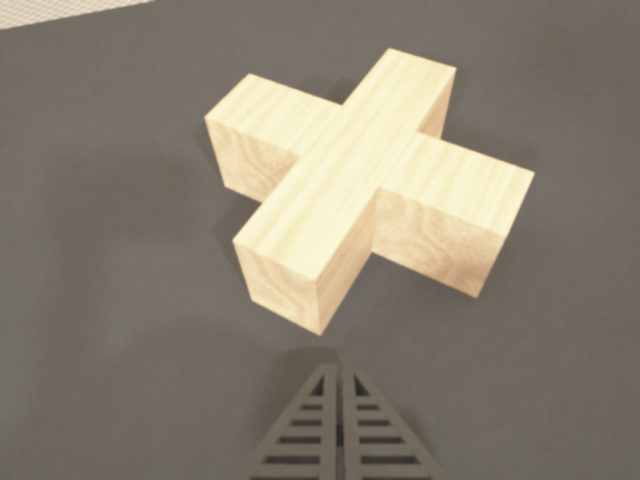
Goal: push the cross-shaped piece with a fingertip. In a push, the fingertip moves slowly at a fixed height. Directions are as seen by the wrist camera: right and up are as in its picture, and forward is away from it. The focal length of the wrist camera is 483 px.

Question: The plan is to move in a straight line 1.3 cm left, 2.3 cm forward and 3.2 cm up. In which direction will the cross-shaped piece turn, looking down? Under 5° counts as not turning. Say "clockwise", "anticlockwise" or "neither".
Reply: clockwise

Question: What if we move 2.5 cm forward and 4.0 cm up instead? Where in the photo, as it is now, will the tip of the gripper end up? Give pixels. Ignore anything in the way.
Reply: [335, 212]

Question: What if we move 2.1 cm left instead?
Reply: [251, 373]

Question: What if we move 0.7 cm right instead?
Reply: [366, 373]

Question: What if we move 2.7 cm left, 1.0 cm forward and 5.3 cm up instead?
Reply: [234, 160]

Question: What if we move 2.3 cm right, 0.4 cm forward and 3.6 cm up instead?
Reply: [431, 222]
